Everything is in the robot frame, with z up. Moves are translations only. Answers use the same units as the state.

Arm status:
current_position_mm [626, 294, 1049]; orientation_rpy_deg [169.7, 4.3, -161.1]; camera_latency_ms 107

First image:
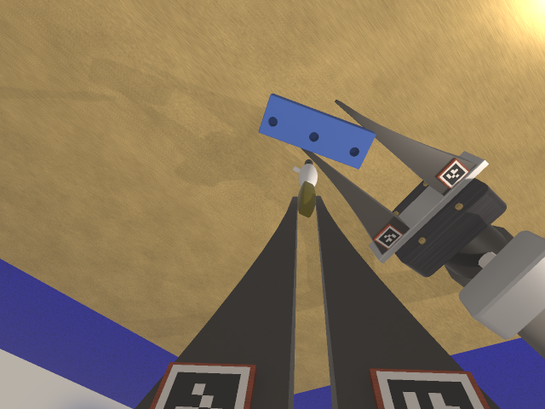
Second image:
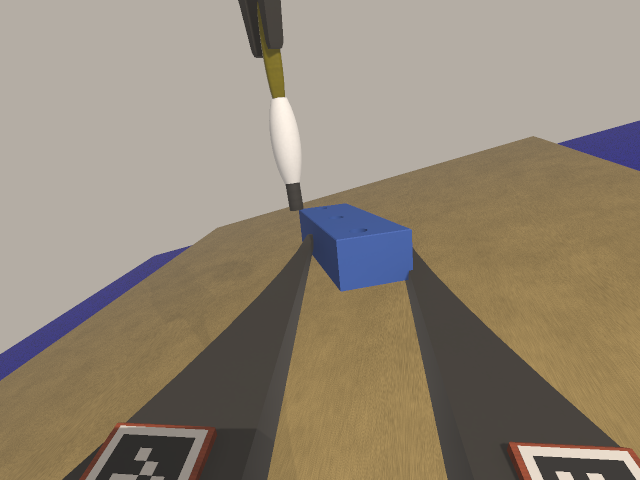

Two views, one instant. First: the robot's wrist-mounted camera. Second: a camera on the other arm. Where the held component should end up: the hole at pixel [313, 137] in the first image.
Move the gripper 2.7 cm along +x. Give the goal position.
[653, 294, 1049]
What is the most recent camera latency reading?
107 ms
